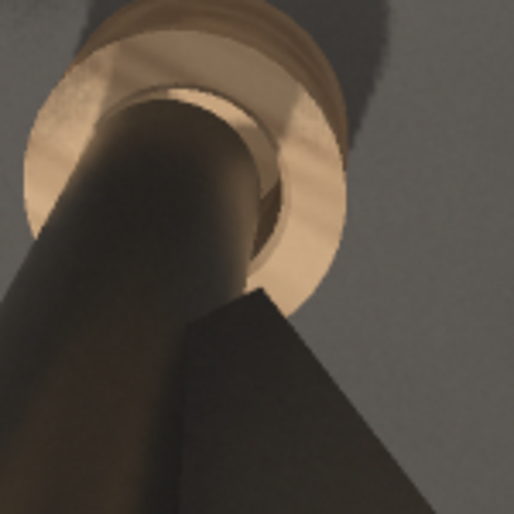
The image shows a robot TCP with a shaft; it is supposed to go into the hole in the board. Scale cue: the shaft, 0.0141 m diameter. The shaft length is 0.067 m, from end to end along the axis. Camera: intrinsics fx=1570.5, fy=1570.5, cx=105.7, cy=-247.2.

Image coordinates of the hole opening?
(182, 189)
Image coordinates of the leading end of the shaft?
(169, 186)
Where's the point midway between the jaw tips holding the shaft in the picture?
(106, 406)
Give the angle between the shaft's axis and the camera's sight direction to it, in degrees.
21 degrees
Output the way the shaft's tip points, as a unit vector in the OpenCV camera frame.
[0.16, -0.07, 0.98]
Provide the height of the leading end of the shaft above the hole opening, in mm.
2 mm
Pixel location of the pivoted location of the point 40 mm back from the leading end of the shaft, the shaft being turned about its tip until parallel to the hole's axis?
(74, 453)
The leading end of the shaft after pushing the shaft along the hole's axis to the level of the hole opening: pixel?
(173, 175)
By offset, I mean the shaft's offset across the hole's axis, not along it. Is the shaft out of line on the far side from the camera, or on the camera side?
On the camera side, 1 mm.
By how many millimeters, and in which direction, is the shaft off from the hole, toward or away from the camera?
1 mm toward the camera
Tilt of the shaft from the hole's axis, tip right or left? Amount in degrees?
0 degrees
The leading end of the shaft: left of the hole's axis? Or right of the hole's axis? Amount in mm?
Left, 1 mm
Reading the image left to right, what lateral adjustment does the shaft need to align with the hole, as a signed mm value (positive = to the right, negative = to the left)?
+1 mm
